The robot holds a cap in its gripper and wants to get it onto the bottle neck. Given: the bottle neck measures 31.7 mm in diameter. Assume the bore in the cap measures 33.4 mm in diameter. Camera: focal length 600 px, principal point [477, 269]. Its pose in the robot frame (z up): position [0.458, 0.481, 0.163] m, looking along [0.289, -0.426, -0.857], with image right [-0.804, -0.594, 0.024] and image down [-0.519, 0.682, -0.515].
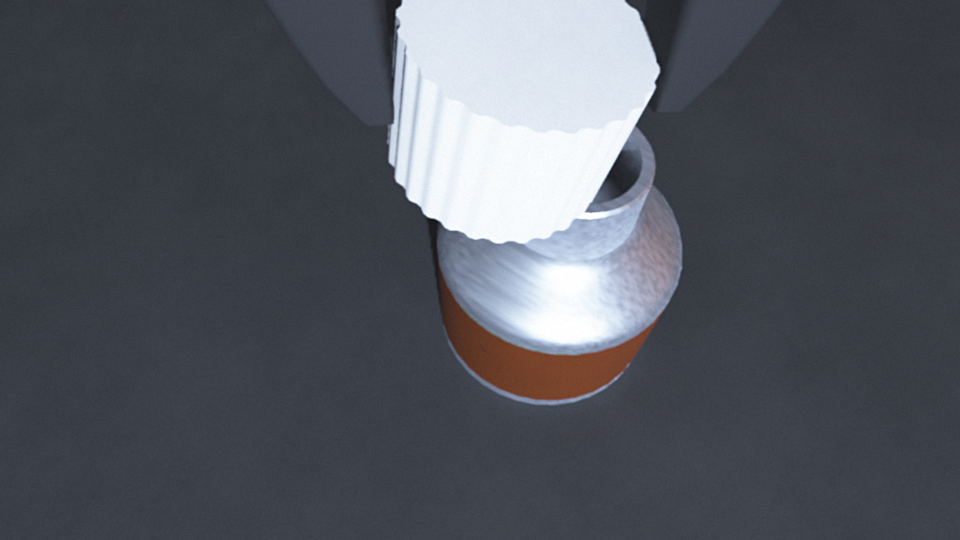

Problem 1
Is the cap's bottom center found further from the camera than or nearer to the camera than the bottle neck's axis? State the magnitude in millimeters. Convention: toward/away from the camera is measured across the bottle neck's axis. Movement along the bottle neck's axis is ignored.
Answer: nearer, 13.0 mm
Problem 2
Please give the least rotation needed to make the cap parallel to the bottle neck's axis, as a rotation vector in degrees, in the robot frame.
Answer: [-5, 7, 0]
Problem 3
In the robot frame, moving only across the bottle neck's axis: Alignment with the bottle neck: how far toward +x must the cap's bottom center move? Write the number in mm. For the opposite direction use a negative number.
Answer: -8.7
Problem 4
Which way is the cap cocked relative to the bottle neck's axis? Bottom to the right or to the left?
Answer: left
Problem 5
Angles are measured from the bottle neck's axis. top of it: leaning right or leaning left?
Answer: right
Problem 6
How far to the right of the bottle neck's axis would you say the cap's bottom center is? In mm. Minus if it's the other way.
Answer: -16.2
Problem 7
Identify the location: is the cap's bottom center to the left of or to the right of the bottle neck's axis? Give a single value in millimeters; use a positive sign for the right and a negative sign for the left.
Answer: -16.2
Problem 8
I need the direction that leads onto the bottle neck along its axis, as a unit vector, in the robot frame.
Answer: [0.00, 0.00, -1.00]
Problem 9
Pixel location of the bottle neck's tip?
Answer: [579, 154]
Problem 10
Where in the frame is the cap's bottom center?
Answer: [495, 152]
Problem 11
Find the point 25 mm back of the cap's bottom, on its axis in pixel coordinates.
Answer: [529, 40]
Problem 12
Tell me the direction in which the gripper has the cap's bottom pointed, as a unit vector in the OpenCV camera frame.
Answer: [-0.17, 0.50, 0.85]
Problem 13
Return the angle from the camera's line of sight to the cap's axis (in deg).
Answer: 43°
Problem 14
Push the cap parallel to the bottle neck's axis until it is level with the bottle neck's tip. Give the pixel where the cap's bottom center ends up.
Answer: [492, 190]
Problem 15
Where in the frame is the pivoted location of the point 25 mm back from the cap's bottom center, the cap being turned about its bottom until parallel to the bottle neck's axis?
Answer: [503, 37]
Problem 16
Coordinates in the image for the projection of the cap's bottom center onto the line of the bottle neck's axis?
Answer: [589, 115]
